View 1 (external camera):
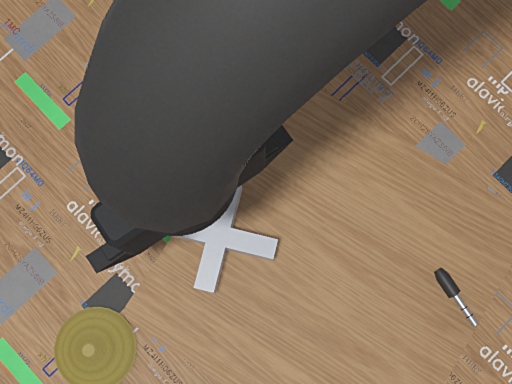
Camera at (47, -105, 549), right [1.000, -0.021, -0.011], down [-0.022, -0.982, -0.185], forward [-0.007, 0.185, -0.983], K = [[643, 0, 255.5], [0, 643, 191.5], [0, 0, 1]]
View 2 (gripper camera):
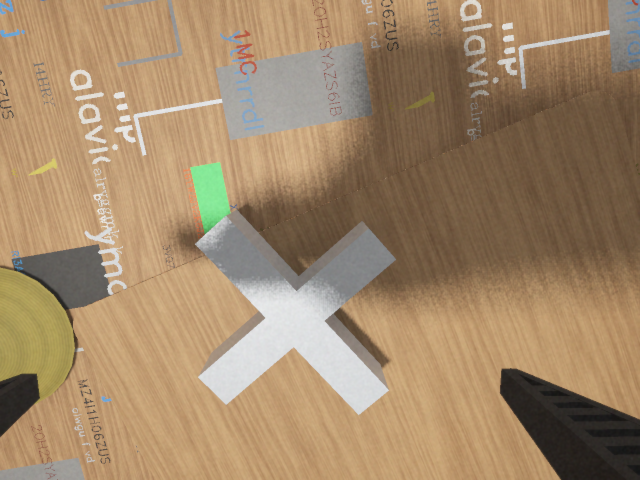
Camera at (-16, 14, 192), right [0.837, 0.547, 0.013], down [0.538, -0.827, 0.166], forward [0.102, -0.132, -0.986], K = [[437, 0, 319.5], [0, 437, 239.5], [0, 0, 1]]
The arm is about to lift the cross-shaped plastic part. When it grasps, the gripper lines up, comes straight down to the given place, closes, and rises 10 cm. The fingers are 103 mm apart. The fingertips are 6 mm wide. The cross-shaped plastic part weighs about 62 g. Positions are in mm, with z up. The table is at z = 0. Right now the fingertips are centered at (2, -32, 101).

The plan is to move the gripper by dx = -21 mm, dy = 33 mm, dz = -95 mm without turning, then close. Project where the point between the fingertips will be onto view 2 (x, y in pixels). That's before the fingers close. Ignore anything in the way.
(293, 187)

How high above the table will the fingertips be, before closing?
6 mm

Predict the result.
The fingers miss it, and close on air.

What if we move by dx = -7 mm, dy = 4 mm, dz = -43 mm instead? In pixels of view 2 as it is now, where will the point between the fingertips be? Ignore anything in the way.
(272, 296)

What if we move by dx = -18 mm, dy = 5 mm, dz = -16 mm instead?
(225, 301)
